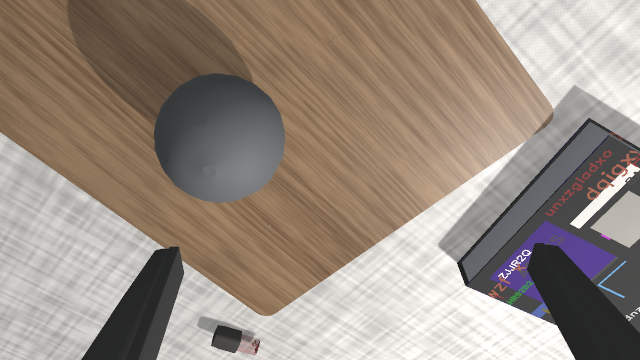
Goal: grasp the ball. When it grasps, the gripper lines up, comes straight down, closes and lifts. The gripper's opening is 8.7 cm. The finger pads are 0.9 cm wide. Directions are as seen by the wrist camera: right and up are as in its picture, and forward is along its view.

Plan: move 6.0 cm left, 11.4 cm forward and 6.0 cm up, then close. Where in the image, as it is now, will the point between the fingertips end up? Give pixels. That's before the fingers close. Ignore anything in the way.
(214, 95)

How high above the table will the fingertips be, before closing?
3.7 cm

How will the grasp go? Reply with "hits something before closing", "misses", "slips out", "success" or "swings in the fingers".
slips out
